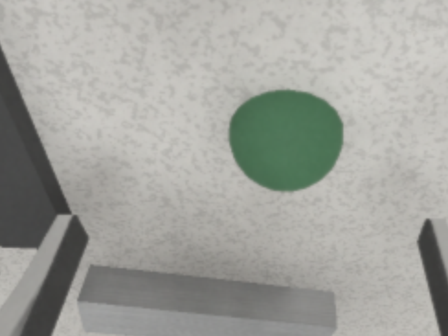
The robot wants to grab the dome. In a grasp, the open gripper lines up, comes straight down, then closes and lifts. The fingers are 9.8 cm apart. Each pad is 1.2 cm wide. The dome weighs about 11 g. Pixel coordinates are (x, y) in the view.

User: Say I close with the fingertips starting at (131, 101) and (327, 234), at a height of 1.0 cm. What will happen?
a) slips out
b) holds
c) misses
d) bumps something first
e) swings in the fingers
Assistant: a
